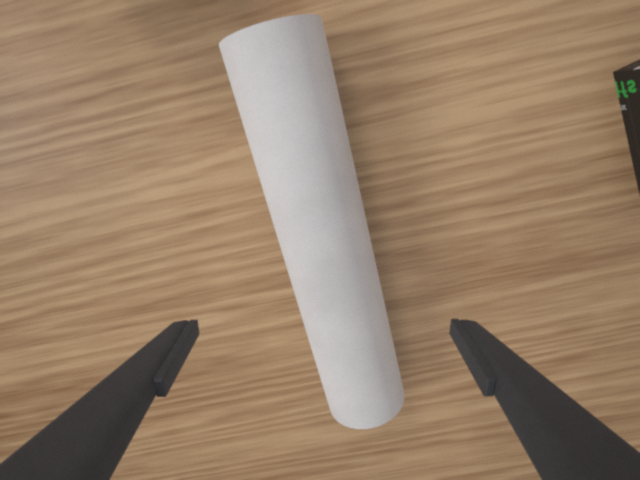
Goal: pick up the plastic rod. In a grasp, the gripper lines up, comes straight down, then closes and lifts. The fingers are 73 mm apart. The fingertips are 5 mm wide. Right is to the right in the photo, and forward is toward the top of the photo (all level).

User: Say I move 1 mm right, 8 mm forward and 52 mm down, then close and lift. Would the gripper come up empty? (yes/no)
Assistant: no
